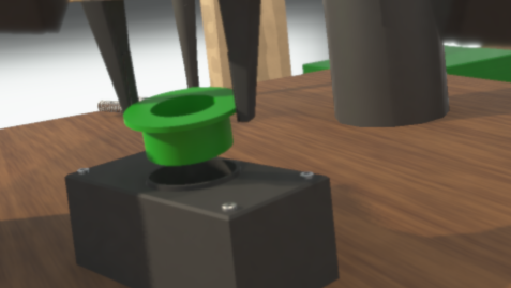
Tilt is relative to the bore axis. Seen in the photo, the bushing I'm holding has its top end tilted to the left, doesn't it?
Yes
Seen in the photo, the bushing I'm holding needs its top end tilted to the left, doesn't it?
No
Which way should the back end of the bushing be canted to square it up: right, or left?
It should be canted right.
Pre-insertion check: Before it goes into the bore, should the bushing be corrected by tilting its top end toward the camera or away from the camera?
Its top end should be tilted 7° away from the camera.
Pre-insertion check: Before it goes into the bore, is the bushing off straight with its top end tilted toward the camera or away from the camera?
Its top end is tilted 7° toward the camera.
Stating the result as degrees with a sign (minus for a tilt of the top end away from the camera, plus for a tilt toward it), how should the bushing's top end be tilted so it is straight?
-7°
